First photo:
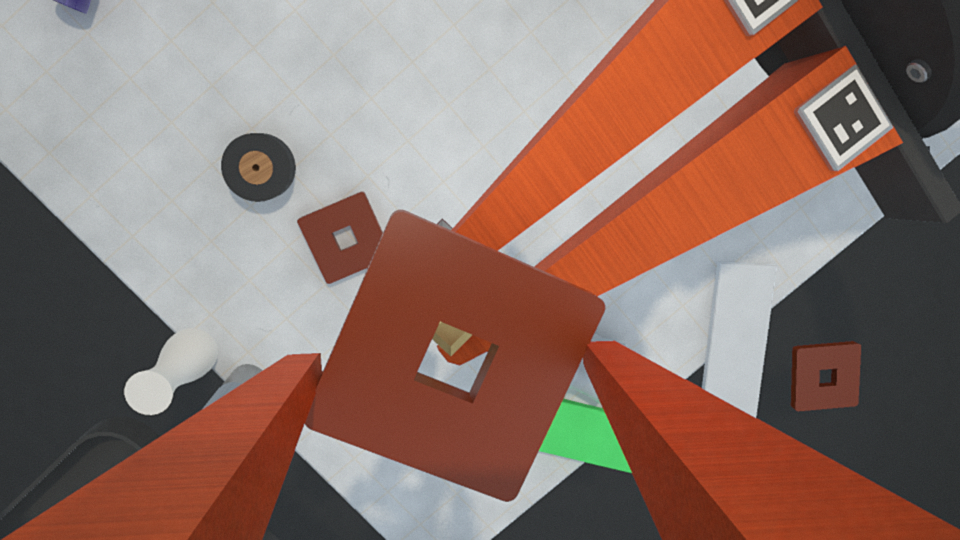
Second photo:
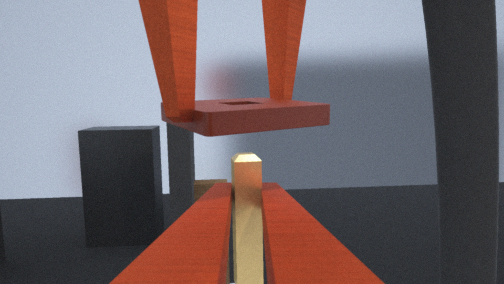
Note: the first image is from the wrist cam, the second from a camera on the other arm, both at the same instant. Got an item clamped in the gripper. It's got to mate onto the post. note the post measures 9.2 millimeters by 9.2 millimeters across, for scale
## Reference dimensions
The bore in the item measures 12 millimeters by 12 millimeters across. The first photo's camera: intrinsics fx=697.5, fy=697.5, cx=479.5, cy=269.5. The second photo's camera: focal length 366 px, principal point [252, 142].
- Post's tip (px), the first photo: [450, 329]
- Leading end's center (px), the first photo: [453, 353]
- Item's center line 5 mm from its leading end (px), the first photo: [455, 360]
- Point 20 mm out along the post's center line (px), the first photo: [453, 361]
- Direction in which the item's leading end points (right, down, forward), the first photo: [-0.12, -0.16, 0.98]
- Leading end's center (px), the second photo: [240, 122]
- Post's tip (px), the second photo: [245, 153]
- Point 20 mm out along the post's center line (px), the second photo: [244, 94]
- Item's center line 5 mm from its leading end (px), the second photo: [240, 107]
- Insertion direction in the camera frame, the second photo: [0.02, 0.99, 0.11]
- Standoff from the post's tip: 11 mm
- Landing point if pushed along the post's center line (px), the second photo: [241, 153]
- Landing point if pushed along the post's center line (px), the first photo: [452, 337]

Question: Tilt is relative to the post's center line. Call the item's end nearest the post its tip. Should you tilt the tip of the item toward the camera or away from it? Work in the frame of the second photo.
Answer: toward

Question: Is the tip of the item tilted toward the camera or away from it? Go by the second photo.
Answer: away

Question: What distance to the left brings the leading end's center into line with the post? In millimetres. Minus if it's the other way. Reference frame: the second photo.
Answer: -1

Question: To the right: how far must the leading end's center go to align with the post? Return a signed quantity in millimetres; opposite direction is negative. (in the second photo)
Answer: 1

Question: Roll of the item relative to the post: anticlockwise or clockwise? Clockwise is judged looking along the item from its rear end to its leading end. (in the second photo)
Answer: Anticlockwise

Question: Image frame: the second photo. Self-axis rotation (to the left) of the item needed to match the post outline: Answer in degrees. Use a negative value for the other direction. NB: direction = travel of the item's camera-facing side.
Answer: 19.6

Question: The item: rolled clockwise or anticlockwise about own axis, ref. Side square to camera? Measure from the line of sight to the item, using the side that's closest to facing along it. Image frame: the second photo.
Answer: Anticlockwise

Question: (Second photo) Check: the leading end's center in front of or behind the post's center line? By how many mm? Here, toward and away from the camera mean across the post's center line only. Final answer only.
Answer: 1 mm behind

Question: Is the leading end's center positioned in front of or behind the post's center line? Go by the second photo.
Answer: Behind

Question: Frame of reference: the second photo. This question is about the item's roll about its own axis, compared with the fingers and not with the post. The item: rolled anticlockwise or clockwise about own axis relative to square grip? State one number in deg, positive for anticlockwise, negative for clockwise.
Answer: -26.1
